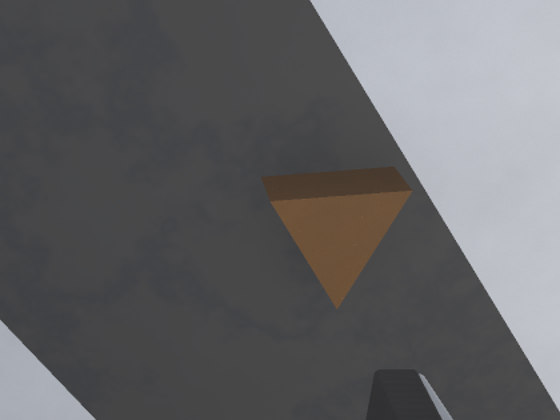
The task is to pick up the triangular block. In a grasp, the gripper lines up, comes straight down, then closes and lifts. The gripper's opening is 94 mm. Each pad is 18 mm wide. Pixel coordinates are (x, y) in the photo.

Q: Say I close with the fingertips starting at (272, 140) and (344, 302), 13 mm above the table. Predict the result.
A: It's held firmly, and lifts cleanly.
